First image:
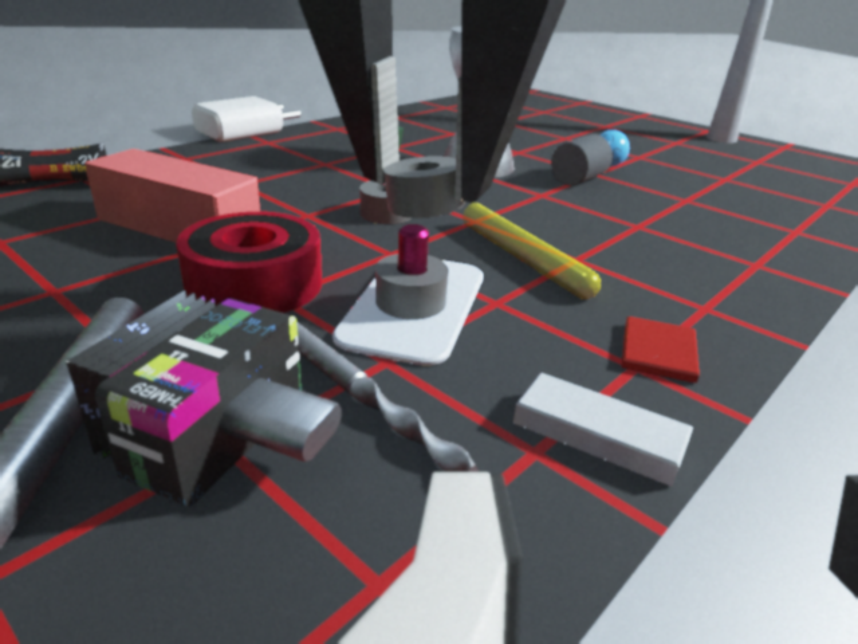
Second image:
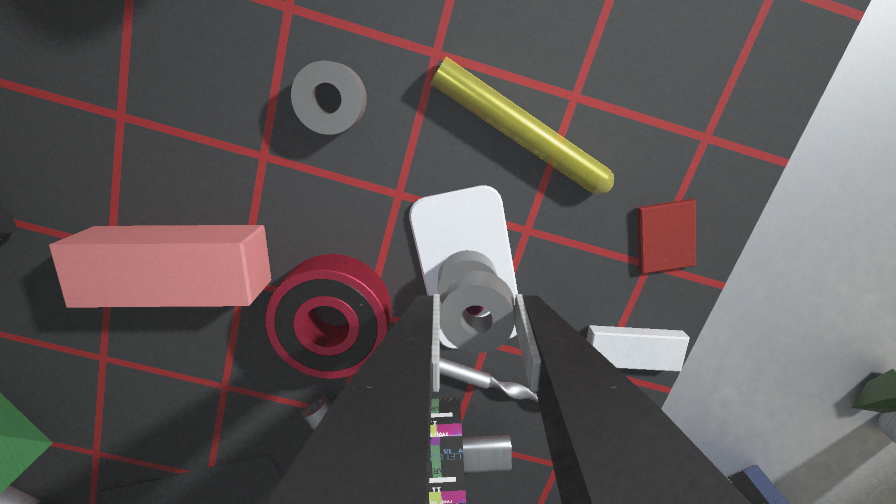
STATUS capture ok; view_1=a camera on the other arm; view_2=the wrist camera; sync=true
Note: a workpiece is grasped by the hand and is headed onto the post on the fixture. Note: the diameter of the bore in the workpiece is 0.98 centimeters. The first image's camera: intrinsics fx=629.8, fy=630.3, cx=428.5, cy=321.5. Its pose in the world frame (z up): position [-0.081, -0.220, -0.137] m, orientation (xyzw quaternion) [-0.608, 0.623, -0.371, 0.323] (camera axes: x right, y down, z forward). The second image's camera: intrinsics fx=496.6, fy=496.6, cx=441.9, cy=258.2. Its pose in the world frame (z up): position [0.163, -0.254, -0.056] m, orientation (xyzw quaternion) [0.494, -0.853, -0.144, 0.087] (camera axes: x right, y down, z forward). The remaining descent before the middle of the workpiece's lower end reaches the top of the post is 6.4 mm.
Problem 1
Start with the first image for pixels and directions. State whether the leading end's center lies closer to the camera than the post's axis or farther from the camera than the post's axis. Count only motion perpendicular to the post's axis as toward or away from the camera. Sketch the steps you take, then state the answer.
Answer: The first image: leading end at [426, 205], post at [413, 228]
The second image: leading end at [479, 303], post at [471, 305]
Let g be the gap along the axis, d the offset away from the first image's camera, and s the offset to the right in the first image
s ≈ 3.4 mm
In the first image it looks 6.8 mm out along the axis: 0.92 g + 0.39 d = 6.8
In the second image it looks -0.3 mm out along the axis: 0.42 g - 0.86 d - 0.28 s = -0.3
Solving: g = 6.4 mm, d = 2.4 mm
Final answer: farther
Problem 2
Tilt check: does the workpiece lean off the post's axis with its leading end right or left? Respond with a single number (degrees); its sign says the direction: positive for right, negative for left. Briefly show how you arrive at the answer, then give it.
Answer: Leading end at [426, 205]
10 mm back along its center line: [423, 172]
If it were straight, that would be at [428, 173]
The difference has a component of 4.4 px left
At about 3.43 px/mm, that's 4.4 / 3.43 = 1.3 mm
Its rear end leans asin(1.3 / 10) = 7° that way, so its leading end points right
Final answer: +7
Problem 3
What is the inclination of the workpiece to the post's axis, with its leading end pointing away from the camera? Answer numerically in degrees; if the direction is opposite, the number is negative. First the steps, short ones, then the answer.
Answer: Leading end at [426, 205]
10 mm back along its center line: [423, 172]
If it were straight, that would be at [428, 173]
The difference has a component of 0.6 px farther from the camera
At about 1.08 px/mm, that's 0.6 / 1.08 = 0.6 mm
Its rear end leans asin(0.6 / 10) = 3° that way, so its leading end points closer to the camera
Final answer: -3
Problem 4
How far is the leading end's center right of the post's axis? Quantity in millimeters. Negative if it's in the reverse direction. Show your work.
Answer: Leading end at [426, 205], post at [413, 228]
Gap along the axis ≈ 6.4 mm
Pushed straight on, it lands at [425, 226]
Its miss has a component of 11.4 px right
Scale that way ≈ 3.3 px/mm
Offset = 11.4 / 3.3 = 3.5 mm
Final answer: +3.5
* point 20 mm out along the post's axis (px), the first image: [416, 162]
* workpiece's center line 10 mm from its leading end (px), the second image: [476, 317]
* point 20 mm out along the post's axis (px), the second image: [475, 333]
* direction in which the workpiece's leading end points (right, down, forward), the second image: [0.13, -0.33, 0.93]
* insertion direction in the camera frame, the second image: [-0.01, -0.33, 0.94]
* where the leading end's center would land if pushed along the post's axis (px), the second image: [477, 295]
